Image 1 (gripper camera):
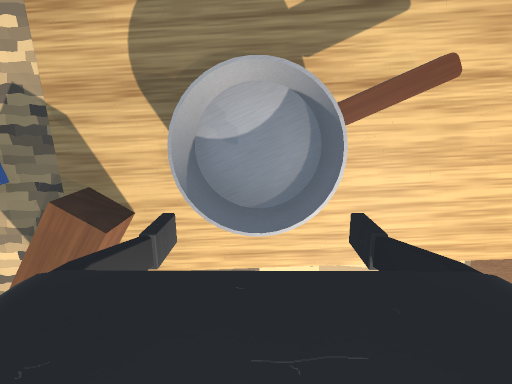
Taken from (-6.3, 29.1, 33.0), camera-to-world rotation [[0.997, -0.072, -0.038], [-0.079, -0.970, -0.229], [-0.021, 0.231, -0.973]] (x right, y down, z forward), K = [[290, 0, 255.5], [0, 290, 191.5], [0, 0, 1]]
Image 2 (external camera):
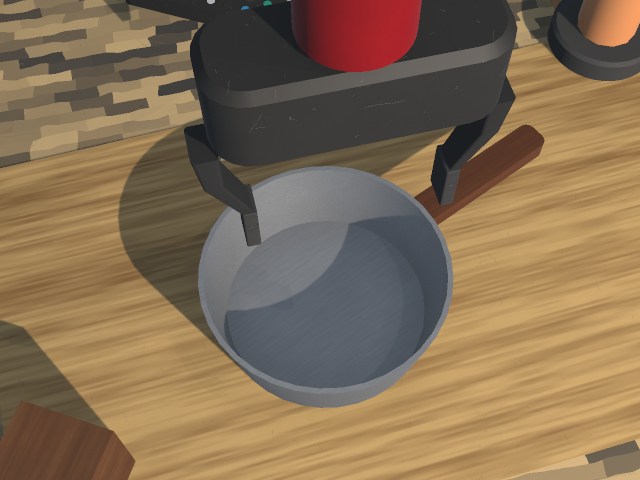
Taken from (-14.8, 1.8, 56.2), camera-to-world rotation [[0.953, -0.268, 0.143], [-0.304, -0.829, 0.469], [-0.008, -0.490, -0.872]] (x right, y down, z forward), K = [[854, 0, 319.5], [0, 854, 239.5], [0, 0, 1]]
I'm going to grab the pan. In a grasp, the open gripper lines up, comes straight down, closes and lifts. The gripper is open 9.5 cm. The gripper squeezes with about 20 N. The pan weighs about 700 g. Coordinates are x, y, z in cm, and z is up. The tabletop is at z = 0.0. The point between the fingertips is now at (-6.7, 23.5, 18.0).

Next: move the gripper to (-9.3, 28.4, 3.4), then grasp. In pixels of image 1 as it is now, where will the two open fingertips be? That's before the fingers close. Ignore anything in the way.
(186, 133) and (280, 132)

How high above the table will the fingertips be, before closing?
3.4 cm

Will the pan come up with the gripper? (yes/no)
no
